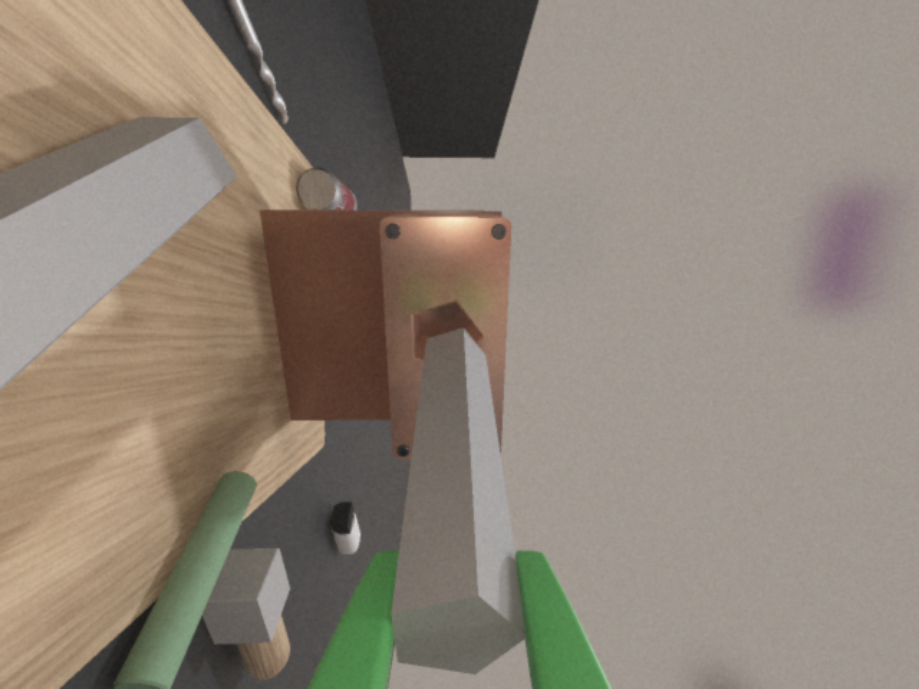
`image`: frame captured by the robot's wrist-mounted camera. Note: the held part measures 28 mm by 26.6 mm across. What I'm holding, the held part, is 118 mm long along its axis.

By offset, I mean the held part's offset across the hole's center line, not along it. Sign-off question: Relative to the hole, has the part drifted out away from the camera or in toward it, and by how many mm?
Out away from the camera, 7 mm
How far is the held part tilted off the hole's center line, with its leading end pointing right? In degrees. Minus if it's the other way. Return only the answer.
1
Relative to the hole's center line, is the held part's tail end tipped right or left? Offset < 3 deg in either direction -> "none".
none
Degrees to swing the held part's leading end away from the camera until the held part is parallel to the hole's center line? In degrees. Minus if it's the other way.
8
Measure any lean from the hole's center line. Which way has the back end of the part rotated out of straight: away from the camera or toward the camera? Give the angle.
Away from the camera, 8°
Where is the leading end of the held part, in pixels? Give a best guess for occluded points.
(453,355)
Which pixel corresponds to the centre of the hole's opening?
(444,337)
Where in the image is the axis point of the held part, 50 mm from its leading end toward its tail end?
(453,424)
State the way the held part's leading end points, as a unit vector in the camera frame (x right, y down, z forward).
[-0.01, -0.46, 0.89]
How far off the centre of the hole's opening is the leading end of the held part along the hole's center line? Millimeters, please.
4 mm
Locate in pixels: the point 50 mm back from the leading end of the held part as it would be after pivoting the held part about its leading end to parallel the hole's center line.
(456,408)
